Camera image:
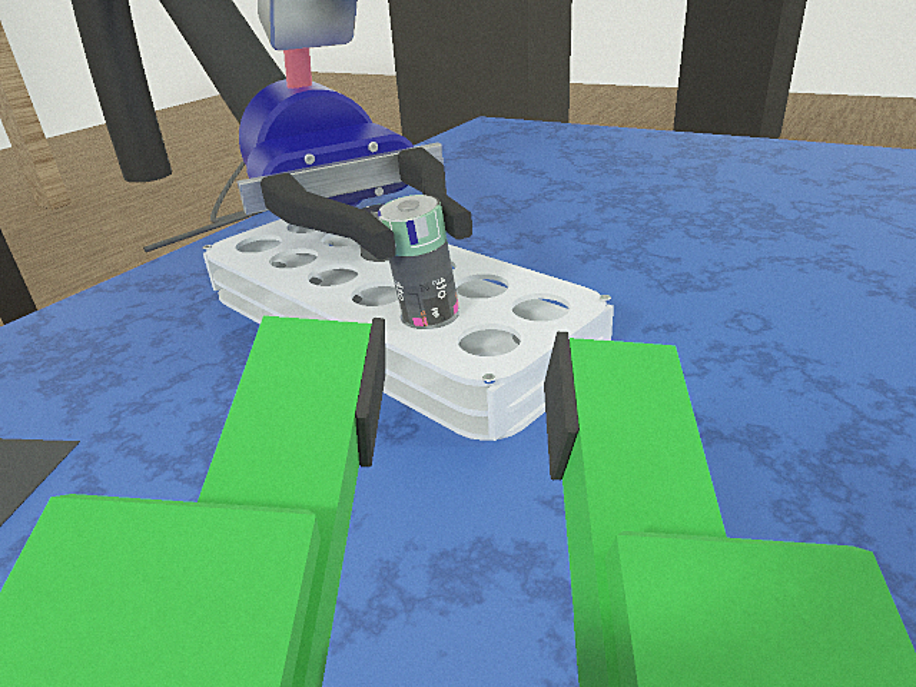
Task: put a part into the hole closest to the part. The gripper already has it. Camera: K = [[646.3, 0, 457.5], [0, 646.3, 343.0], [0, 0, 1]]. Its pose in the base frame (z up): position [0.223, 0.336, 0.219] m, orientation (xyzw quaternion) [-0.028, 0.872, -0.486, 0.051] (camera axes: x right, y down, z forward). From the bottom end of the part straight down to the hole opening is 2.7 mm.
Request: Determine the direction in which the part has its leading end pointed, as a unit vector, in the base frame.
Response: [-0.09, -0.06, -0.99]

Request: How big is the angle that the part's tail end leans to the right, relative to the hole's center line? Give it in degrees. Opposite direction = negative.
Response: -5

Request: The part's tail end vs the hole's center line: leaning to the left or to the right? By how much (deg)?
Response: 5 degrees left

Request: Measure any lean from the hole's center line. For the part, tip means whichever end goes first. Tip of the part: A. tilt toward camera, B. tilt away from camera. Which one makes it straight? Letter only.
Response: A

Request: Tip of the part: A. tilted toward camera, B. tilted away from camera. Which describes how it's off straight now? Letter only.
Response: B

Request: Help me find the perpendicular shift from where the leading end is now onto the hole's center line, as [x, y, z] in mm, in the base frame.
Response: [0.8, -1.1, 0.0]

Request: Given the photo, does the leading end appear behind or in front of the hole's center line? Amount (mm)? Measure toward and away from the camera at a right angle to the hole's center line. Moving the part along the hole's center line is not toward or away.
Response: 1 mm in front

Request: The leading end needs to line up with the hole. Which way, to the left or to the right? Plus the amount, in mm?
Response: 1 mm left

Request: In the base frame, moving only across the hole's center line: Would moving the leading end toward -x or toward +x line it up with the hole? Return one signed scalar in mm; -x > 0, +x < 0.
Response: -1

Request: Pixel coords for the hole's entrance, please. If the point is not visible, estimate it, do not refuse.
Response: [429, 314]

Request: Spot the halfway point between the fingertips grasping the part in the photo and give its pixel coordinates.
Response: [425, 235]

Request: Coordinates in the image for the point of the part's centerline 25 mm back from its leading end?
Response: [420, 261]

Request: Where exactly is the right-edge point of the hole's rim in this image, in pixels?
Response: [458, 311]

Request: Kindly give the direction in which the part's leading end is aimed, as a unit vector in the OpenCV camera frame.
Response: [0.15, 0.81, 0.56]

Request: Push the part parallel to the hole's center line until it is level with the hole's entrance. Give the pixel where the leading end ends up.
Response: [430, 315]
